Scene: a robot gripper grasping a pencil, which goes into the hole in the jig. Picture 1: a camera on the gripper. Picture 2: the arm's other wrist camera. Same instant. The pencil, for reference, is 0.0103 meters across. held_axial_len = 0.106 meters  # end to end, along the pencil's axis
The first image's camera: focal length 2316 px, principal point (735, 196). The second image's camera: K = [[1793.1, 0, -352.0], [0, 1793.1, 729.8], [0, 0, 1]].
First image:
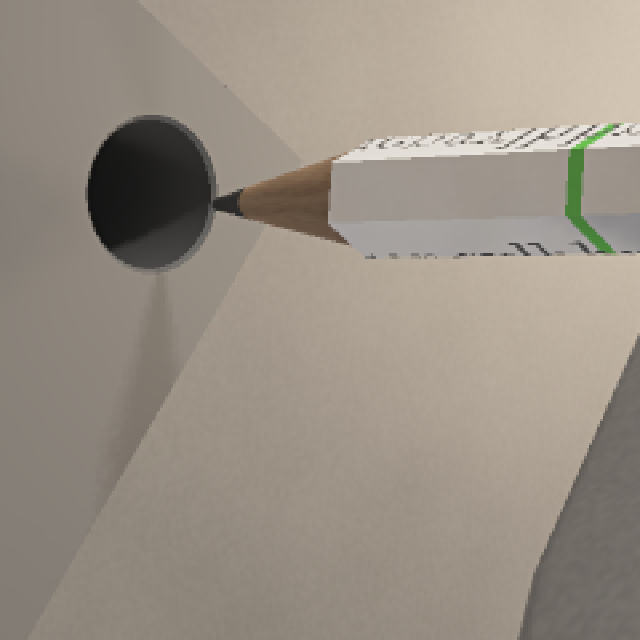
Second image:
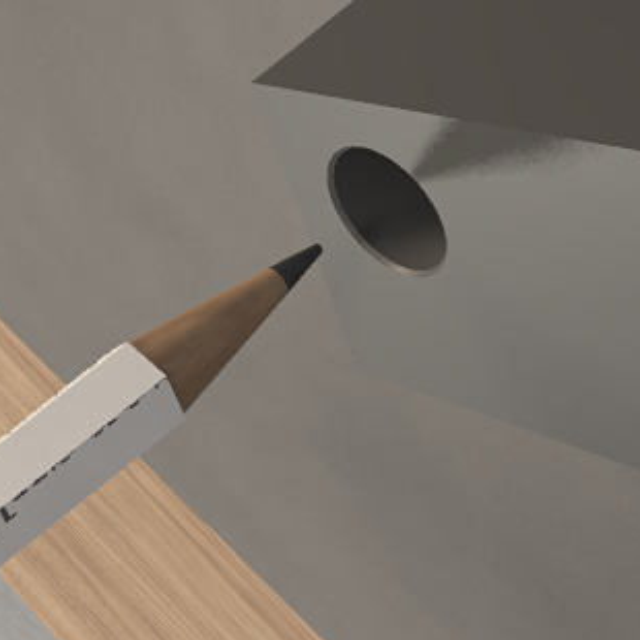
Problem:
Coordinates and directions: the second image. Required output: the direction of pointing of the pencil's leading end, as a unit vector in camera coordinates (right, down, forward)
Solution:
[0.78, -0.62, 0.00]

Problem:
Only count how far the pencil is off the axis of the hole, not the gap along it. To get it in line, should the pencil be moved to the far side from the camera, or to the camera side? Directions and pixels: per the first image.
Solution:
To the camera side, 1.4 mm.

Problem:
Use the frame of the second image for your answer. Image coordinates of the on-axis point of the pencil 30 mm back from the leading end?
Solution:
(69, 446)

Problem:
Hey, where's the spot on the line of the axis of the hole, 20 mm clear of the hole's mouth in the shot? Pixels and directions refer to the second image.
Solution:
(223, 344)

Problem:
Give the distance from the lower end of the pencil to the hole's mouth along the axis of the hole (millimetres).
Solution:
7.5 mm

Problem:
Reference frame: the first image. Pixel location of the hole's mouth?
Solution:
(153, 194)

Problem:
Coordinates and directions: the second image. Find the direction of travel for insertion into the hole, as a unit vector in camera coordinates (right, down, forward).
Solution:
[0.78, -0.63, 0.03]

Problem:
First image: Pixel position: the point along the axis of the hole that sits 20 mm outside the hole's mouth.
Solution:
(293, 194)

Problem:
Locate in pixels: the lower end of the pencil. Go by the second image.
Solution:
(319, 247)

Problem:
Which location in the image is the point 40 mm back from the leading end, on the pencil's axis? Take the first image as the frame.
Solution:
(532, 191)

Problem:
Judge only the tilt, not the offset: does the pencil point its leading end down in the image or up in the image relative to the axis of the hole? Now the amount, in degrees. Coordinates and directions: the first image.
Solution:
Down, 1.7°

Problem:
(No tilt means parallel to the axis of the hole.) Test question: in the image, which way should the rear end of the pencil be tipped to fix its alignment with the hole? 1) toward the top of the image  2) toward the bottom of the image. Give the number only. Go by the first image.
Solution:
2

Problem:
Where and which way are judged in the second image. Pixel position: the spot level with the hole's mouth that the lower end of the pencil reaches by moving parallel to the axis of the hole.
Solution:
(380, 198)

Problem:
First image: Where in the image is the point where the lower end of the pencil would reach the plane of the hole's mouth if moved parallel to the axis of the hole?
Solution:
(165, 204)

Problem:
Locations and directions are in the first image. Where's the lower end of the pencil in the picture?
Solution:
(216, 204)

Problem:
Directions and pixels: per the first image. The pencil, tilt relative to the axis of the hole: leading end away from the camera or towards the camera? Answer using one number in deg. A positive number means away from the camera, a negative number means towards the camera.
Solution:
-0.4

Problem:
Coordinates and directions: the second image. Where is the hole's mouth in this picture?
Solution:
(385, 212)
